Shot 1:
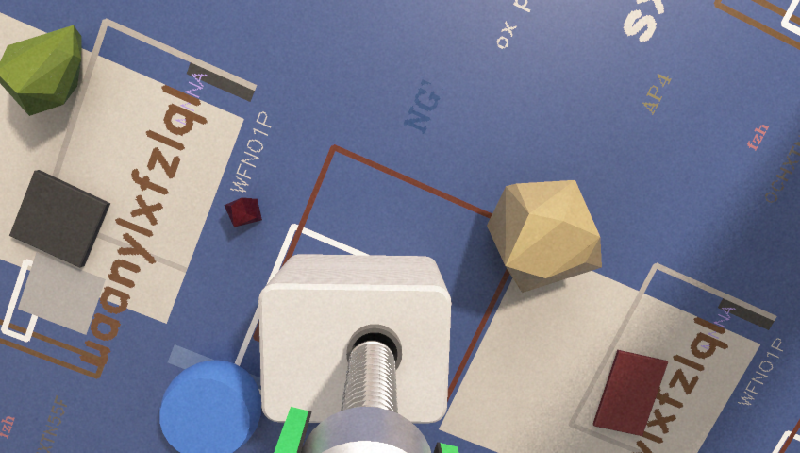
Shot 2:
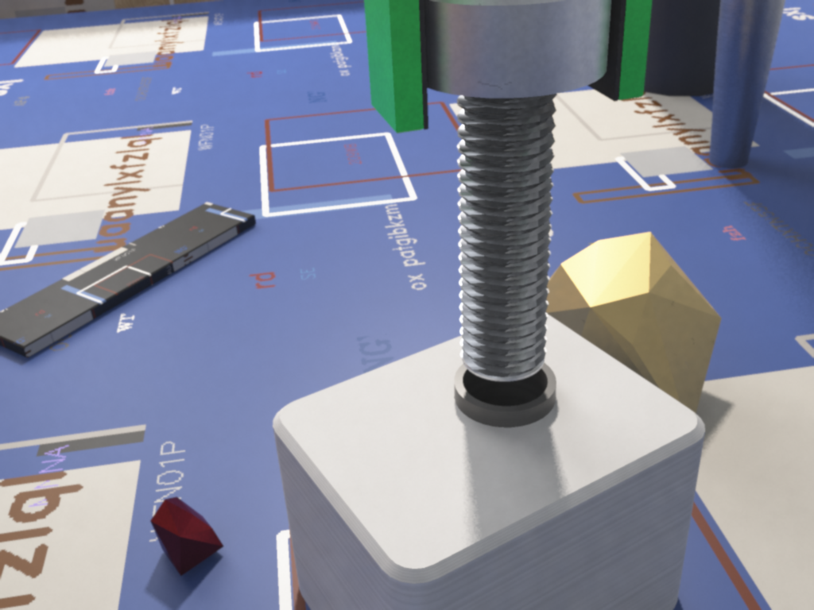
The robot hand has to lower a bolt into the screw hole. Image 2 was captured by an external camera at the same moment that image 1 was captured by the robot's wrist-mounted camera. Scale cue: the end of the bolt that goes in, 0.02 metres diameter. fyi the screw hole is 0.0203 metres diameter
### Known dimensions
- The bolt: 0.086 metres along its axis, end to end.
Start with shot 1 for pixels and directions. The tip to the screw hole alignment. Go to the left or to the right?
Right
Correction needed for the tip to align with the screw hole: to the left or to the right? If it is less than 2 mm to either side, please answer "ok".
ok
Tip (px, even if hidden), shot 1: (371, 362)
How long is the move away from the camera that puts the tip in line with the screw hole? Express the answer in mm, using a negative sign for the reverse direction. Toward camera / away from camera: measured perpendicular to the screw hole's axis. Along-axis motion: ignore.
-0.4
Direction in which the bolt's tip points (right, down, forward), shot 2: [0.05, 0.86, 0.51]
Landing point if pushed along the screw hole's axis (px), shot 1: (372, 355)
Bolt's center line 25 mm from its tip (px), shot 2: (504, 264)
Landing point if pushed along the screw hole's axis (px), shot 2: (502, 381)
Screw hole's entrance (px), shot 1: (374, 354)
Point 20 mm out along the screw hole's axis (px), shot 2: (505, 308)
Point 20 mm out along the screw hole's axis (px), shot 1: (373, 376)
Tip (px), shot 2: (503, 358)
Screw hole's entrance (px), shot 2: (504, 379)
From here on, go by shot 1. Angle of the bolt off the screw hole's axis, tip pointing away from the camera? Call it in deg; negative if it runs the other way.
0
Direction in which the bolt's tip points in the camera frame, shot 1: [-0.03, -0.16, 0.99]
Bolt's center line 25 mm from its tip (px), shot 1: (370, 391)
